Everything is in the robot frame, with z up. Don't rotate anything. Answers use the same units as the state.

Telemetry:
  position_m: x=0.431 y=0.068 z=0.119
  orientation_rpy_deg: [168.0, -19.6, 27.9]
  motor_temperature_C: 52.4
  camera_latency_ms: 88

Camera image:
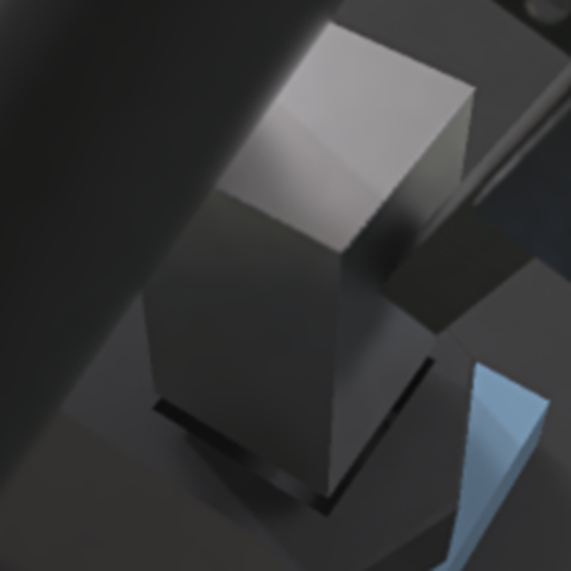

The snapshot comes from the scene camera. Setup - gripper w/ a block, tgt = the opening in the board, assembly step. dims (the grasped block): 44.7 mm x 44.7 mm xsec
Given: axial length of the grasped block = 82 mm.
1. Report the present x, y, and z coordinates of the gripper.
x=0.431 y=0.068 z=0.119

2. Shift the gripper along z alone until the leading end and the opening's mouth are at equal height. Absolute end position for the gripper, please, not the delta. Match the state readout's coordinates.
x=0.431 y=0.068 z=0.112

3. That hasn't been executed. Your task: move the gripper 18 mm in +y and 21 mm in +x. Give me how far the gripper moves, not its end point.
x=0.021 y=0.018 z=0.000
